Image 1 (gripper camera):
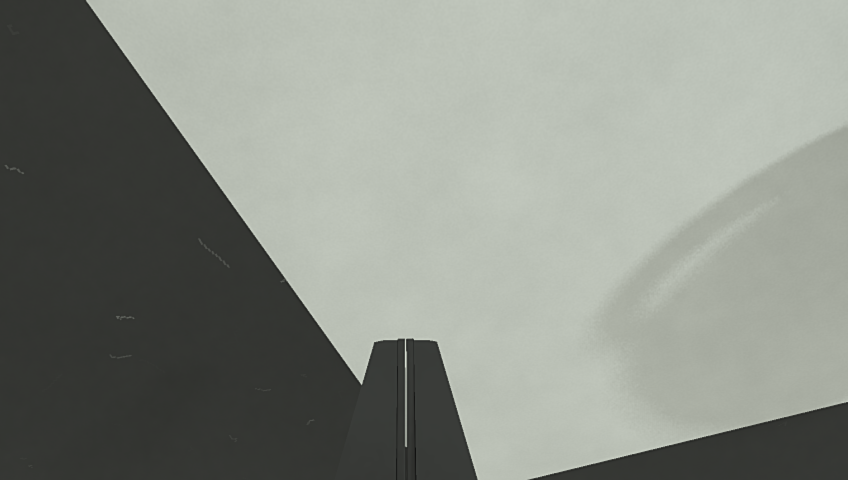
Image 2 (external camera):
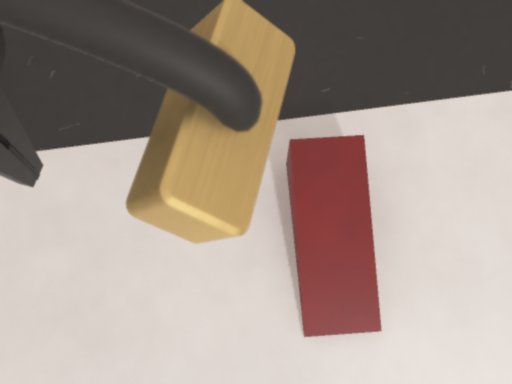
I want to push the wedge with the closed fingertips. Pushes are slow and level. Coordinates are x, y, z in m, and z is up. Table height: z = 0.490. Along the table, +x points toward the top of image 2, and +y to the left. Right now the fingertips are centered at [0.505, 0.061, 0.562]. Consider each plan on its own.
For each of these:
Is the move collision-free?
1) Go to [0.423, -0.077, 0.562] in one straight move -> Yes.
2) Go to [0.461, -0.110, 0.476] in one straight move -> No.
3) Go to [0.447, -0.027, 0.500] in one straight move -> Yes.
